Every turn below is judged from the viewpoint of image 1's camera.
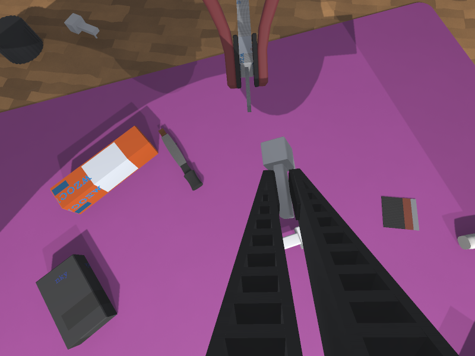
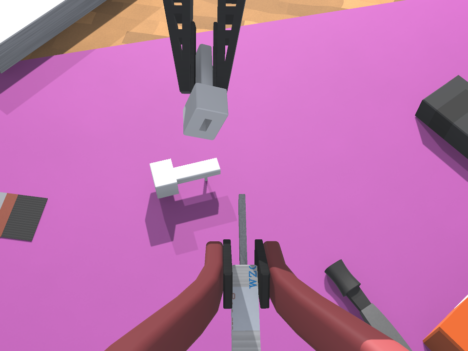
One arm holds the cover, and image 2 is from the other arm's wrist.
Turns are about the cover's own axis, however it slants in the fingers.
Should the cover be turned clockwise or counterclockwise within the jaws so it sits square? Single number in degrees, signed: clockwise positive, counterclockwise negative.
20
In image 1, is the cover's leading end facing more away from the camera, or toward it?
away
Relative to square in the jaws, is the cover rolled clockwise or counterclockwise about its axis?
counterclockwise
